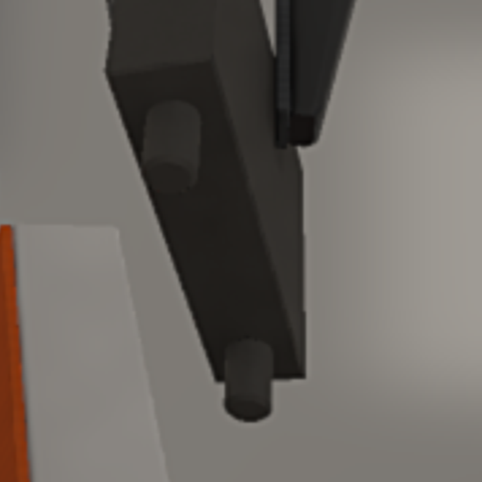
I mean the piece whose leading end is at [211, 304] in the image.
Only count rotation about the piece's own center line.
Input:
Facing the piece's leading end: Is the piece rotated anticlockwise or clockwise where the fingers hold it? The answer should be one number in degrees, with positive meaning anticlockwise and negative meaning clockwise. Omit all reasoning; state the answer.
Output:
13

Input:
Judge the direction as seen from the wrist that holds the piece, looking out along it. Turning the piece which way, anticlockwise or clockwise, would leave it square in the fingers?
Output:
anticlockwise

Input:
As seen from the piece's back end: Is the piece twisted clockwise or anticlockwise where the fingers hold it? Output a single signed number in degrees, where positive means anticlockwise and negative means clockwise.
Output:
-13
